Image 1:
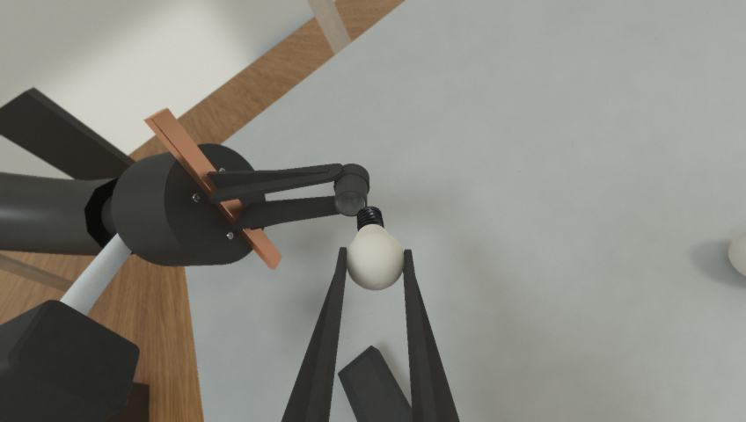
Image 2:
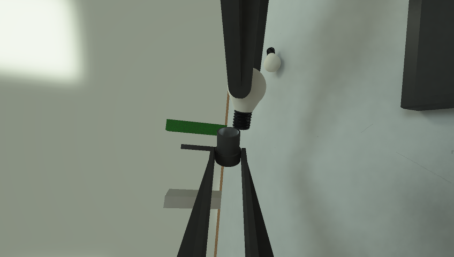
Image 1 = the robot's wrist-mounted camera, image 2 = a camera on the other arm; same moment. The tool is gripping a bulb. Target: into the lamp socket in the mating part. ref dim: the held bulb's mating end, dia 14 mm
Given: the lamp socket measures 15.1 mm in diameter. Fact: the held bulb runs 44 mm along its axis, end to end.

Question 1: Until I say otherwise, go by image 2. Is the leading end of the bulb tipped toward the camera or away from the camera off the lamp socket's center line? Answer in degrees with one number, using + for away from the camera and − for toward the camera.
-3
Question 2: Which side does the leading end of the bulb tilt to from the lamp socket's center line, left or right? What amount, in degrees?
4° left
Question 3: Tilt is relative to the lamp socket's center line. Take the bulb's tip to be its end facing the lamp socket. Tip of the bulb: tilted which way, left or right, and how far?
4° to the left
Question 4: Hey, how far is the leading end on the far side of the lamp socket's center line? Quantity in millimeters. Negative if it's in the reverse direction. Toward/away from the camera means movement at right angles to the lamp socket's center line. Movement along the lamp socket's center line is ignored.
7.5
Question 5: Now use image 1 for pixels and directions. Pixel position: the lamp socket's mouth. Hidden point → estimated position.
(350, 204)
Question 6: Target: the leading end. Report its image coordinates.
(369, 214)
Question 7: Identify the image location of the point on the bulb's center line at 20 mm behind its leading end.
(372, 242)
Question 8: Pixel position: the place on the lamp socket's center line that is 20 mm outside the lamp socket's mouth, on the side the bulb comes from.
(349, 230)
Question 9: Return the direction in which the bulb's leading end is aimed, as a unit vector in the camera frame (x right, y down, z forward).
[-0.10, -0.68, 0.73]
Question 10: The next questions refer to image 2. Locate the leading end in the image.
(241, 126)
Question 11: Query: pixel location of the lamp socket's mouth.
(228, 131)
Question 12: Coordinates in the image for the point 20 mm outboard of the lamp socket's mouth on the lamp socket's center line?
(229, 105)
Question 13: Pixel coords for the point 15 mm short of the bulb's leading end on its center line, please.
(243, 108)
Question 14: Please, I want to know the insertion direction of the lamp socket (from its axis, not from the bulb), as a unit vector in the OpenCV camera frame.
[-0.02, 0.90, 0.43]
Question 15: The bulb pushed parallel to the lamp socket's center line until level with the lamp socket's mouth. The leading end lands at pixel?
(240, 128)
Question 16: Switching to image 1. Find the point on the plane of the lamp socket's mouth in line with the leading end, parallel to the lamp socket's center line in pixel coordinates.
(369, 213)
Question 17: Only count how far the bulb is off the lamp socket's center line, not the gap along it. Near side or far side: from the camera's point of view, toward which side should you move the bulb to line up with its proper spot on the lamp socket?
Near side
